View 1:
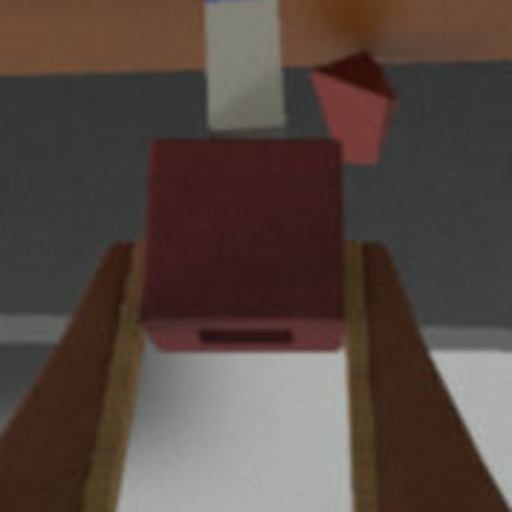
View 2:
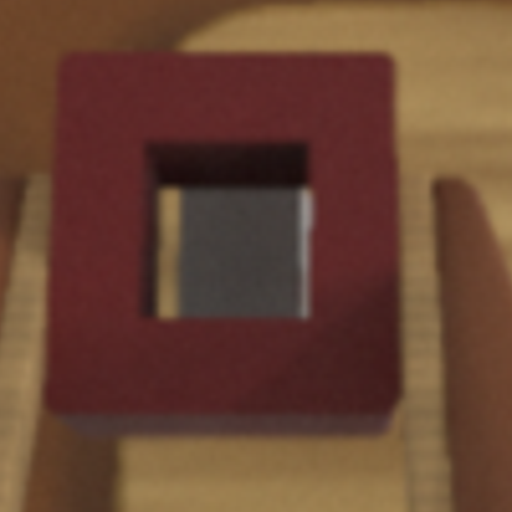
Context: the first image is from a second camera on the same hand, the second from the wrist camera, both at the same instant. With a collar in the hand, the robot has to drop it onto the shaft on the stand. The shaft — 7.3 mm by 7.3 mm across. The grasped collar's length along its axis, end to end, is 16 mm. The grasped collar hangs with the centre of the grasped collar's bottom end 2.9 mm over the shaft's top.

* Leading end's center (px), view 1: (249, 165)
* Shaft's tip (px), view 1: (248, 139)
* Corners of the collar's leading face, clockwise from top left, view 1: (149, 138), (343, 138), (338, 188), (166, 188)
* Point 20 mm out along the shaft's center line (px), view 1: (258, 351)
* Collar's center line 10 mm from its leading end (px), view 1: (247, 270)
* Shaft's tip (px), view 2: (240, 253)
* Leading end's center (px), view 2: (235, 267)
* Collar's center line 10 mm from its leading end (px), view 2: (228, 243)
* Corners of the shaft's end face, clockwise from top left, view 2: (179, 189), (303, 186), (303, 318), (176, 320)
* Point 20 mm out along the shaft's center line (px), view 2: (201, 202)
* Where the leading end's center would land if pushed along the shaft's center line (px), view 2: (240, 274)
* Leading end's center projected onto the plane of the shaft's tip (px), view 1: (248, 135)
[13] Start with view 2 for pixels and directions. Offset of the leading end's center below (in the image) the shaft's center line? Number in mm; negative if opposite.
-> 1.2
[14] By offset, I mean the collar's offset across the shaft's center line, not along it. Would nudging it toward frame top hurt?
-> No
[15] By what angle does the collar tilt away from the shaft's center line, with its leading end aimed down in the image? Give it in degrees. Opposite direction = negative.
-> 0
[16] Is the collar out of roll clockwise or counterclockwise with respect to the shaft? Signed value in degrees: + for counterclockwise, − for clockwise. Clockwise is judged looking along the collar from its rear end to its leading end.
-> 0
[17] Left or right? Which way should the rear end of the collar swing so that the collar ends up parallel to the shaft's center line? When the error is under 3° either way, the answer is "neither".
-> Left
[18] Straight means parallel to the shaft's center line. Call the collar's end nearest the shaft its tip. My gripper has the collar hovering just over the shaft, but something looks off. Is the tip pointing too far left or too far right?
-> Too far left.
